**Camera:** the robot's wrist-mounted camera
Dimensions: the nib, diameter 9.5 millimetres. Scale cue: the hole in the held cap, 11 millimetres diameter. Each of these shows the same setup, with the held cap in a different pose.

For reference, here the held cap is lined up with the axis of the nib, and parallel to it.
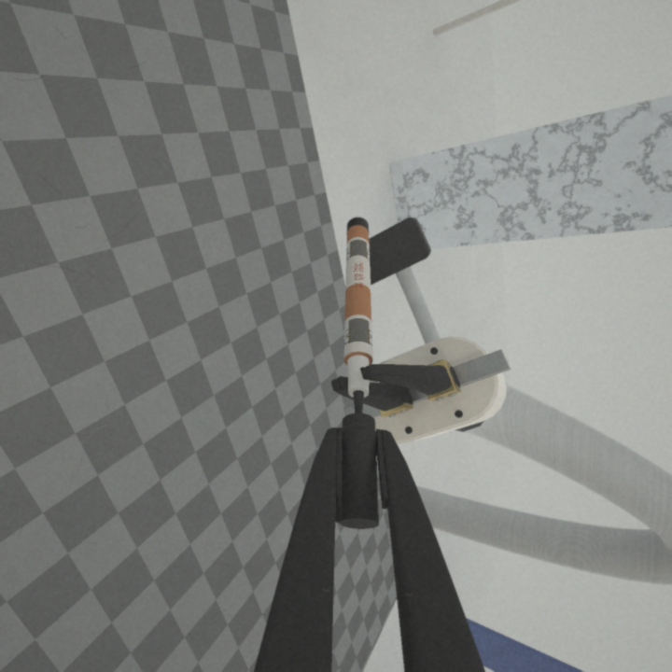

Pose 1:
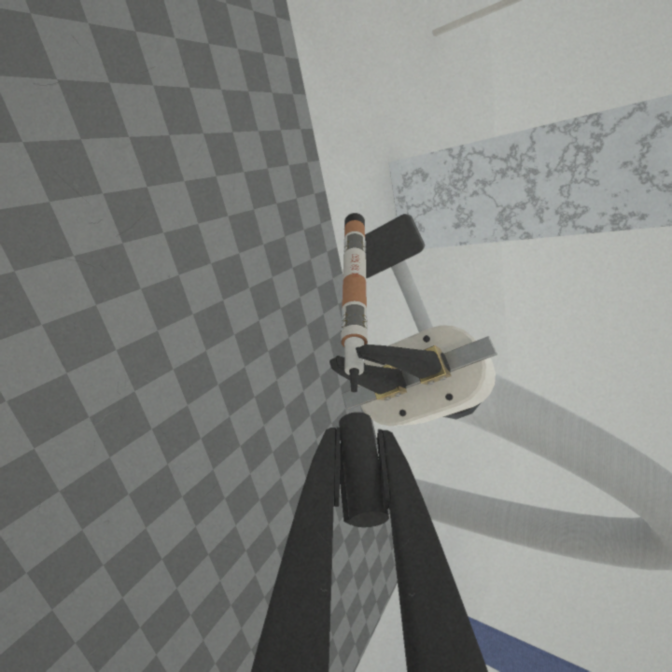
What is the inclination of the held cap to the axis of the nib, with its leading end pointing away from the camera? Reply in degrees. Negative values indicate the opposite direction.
5.9

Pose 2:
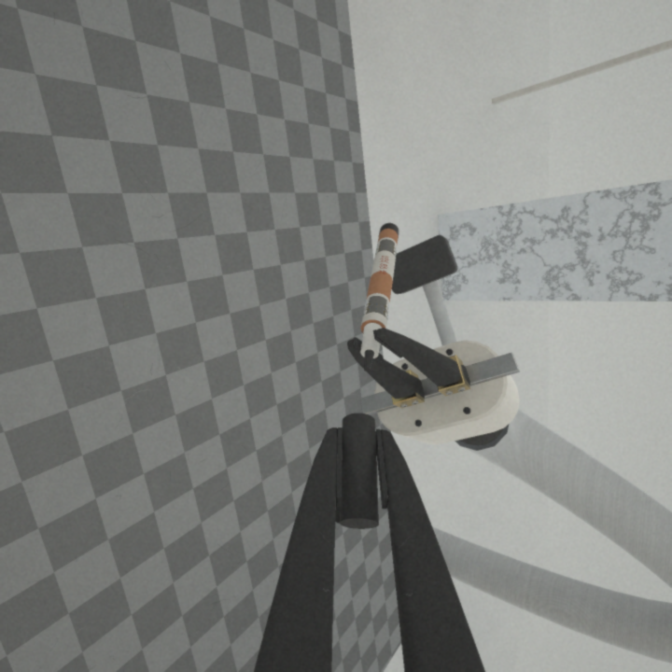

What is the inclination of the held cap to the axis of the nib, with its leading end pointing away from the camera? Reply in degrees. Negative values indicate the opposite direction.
-6.2

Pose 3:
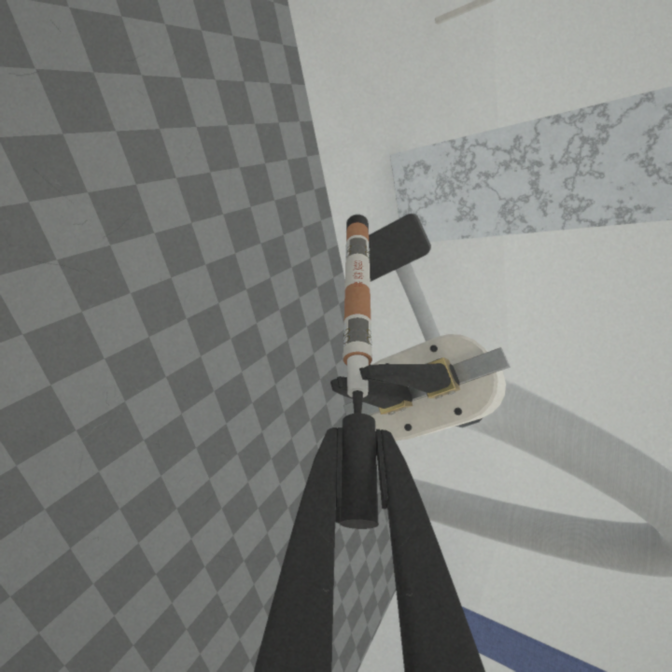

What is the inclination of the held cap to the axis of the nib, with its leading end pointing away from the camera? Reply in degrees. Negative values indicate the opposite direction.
0.0

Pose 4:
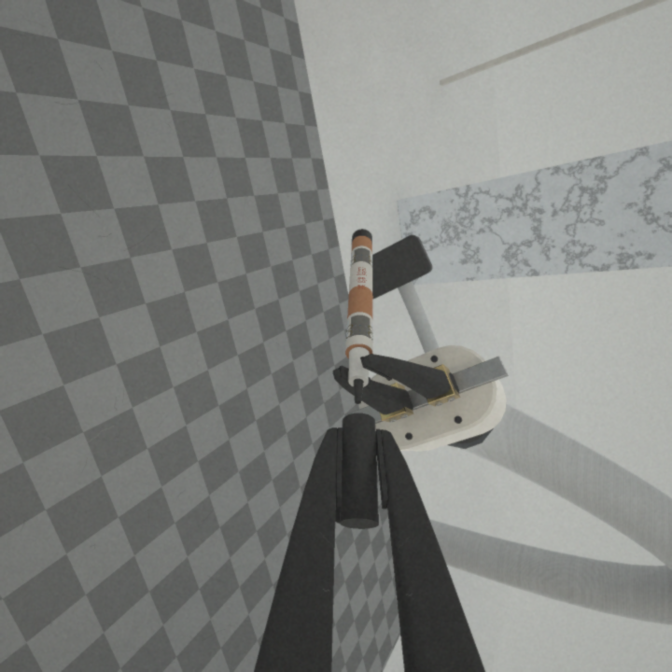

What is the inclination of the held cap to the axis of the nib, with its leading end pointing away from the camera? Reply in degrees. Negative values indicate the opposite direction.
-5.0

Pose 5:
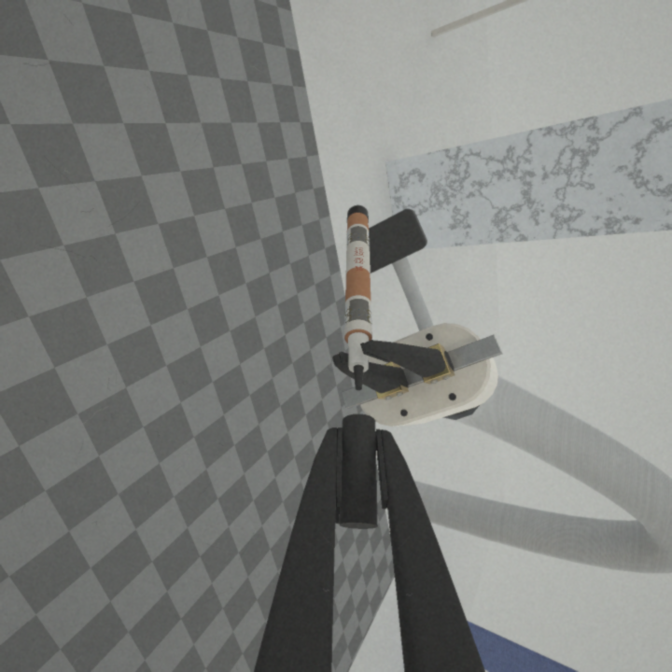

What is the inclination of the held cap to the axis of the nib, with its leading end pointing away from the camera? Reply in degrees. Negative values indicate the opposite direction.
-5.3
